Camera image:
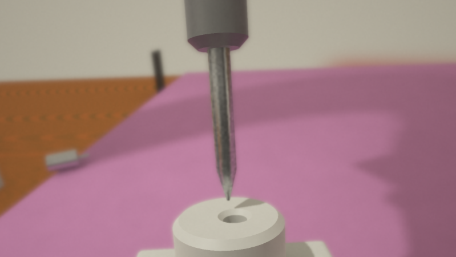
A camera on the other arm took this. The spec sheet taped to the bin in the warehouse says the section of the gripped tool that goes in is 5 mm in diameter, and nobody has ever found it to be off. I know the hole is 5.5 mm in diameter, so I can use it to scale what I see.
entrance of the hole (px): [234, 215]
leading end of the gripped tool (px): [228, 200]
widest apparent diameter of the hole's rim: 24 px
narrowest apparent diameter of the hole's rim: 10 px
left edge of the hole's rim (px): [222, 216]
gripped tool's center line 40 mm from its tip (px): [216, 19]
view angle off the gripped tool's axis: 69°
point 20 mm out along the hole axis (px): [229, 126]
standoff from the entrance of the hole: 2.4 mm
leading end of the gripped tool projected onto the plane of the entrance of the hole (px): [229, 210]
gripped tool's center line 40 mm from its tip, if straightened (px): [216, 19]
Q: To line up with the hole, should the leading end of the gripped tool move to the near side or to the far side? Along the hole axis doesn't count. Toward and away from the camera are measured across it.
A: near side
